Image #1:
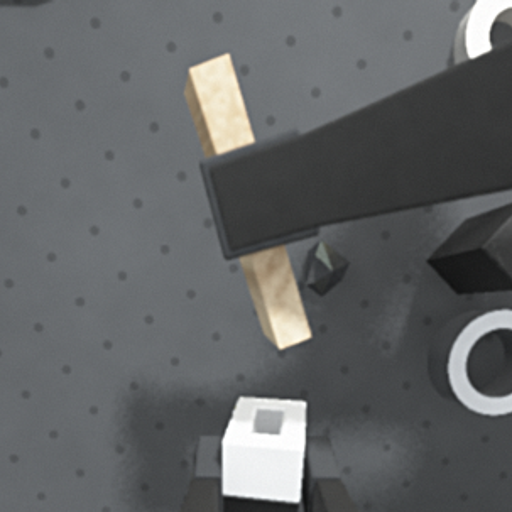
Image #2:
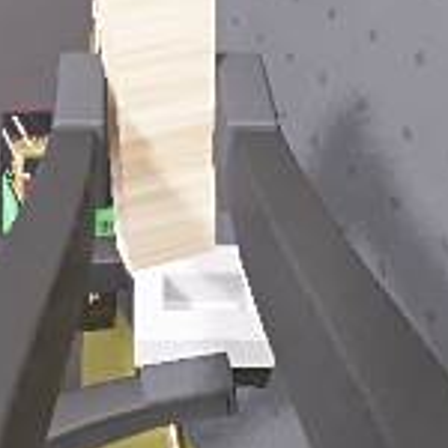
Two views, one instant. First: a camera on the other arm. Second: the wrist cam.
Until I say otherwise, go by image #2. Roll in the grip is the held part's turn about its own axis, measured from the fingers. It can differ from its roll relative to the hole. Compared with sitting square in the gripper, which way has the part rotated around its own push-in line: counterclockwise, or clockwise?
It has rotated counterclockwise, by 18 degrees.
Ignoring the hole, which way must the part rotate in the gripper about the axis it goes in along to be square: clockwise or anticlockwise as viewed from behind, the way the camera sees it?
clockwise
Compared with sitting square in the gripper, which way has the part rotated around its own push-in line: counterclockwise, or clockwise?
It has rotated counterclockwise, by 18 degrees.
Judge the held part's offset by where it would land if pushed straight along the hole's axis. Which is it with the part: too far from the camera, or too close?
Too close to the camera, 5.1 mm.
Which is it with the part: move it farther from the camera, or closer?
Move it farther from the camera, 5.1 mm.
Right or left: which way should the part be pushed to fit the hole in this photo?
It should be pushed to the right.
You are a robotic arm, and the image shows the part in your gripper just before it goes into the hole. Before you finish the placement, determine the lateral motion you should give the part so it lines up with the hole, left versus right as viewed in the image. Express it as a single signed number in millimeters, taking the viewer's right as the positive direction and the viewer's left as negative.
+8.0 mm
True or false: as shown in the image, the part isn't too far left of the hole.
False
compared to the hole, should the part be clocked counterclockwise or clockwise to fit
clockwise
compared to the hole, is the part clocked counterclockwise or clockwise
counterclockwise
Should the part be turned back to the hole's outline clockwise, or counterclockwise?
clockwise
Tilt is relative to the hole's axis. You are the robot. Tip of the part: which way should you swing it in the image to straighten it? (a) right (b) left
b
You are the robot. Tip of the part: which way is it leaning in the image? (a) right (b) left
a
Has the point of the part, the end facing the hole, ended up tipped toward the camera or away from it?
Toward the camera
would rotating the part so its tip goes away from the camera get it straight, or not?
yes
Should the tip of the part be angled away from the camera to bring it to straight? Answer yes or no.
yes
